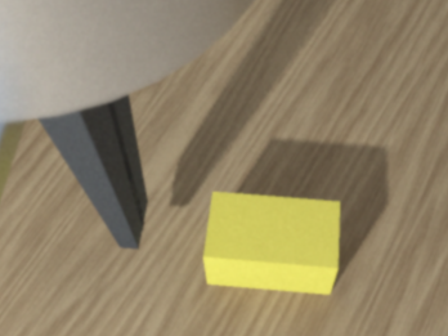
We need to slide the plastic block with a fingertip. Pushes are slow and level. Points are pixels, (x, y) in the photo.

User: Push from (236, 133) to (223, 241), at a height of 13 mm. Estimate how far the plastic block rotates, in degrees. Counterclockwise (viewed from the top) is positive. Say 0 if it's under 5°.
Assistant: 45
